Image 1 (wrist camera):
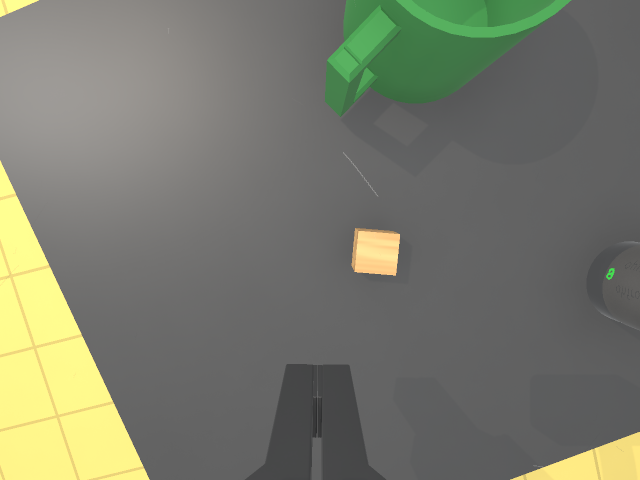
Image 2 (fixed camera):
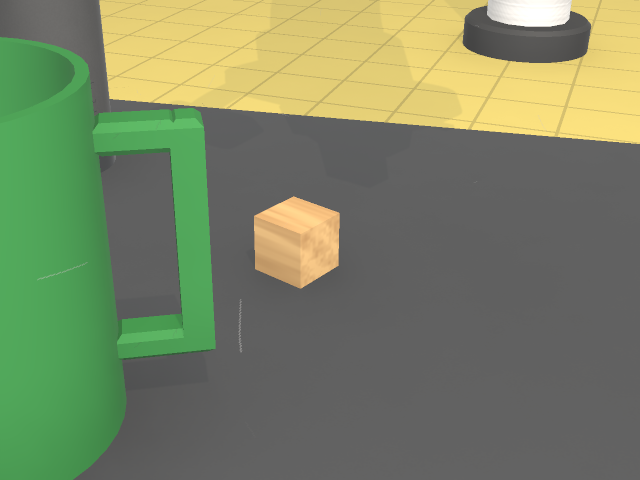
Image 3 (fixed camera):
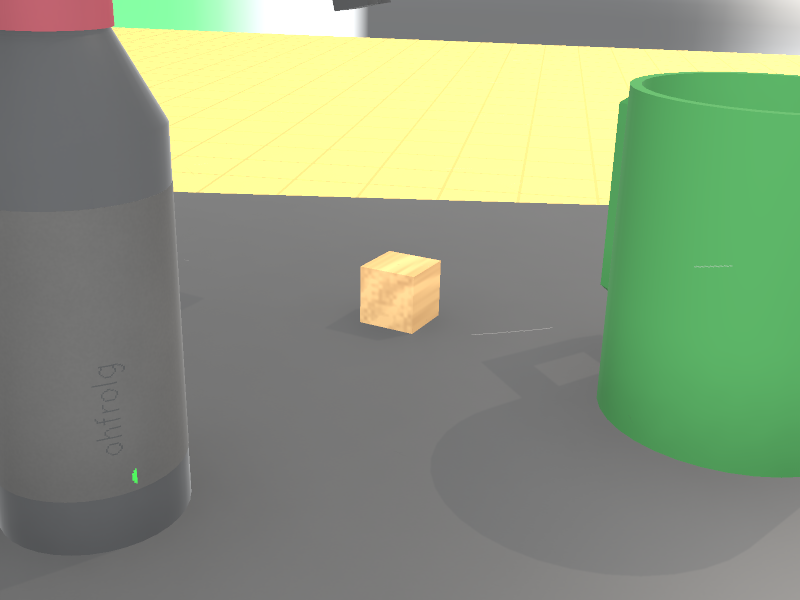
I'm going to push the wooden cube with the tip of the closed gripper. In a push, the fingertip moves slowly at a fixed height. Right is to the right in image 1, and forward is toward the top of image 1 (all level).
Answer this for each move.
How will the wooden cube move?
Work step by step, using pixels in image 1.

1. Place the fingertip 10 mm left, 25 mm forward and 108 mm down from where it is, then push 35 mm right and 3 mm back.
Center of mass: [374, 250]
Path: [301, 262] to [360, 267]
Looking along the push, its line passes 11 mm right of the center of mass.
Pushing on the right turns it counterclockwise.
Answer: It slides, and turns counterclockwise by about 35° (seen from above).
